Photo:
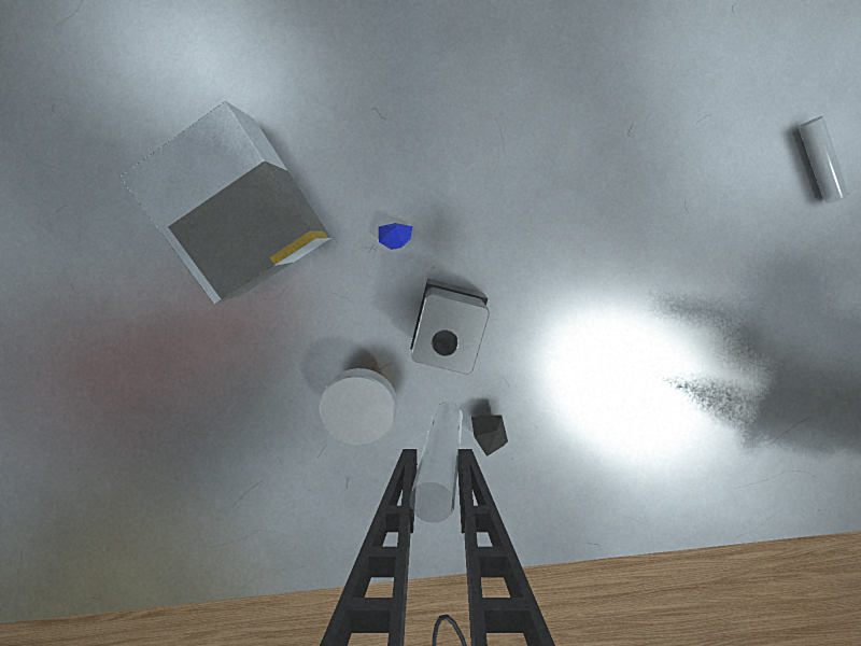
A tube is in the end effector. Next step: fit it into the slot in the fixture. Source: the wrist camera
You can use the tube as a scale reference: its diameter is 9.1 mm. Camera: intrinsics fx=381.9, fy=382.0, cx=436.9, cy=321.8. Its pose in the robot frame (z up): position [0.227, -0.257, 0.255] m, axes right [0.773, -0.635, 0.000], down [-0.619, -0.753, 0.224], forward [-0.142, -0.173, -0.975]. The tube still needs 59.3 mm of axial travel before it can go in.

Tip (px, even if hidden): (448, 414)
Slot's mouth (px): (444, 343)
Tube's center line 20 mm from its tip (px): (442, 447)
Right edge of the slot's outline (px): (457, 342)
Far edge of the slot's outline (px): (445, 355)
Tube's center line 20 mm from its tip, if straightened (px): (450, 450)
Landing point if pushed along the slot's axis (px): (444, 355)
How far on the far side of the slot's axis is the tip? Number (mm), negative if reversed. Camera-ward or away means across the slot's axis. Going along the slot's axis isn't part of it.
6
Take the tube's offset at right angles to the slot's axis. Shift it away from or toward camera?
Toward
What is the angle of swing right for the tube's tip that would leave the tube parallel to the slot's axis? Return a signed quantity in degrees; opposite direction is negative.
-5.8
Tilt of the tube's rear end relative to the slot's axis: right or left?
Left
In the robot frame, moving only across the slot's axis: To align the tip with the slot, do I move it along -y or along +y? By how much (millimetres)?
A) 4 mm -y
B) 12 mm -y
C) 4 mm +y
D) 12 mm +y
C
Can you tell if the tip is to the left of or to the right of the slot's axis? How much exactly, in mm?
1 mm left
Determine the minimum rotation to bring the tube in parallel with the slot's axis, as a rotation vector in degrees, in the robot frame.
[6, 3, 0]
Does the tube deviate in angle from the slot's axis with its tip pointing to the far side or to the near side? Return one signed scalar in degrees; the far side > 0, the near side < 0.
2.8
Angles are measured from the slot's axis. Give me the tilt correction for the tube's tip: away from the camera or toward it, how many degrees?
Toward the camera, 2.8°
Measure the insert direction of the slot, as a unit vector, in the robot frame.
[0.00, 0.00, -1.00]
